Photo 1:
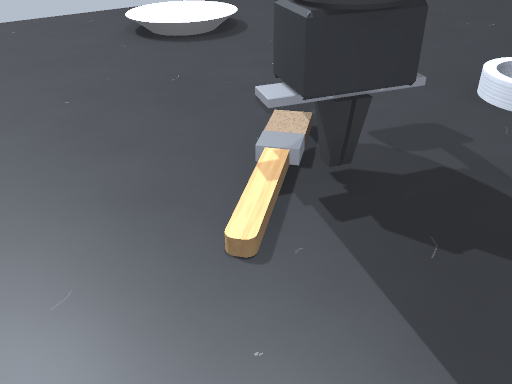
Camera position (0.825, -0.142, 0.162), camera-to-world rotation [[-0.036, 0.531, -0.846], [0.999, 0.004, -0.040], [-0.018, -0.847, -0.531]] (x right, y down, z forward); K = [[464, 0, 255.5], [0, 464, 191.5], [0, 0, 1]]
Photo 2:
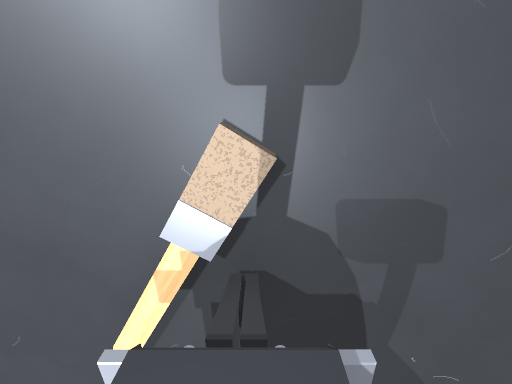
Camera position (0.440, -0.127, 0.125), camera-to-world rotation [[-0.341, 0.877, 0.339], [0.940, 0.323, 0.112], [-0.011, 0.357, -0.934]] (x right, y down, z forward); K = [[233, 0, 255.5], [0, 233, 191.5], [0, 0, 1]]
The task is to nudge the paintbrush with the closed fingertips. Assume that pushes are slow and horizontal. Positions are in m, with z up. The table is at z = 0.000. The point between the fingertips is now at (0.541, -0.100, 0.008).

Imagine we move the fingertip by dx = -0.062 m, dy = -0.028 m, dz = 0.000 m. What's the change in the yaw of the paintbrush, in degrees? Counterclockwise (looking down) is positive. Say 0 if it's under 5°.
13
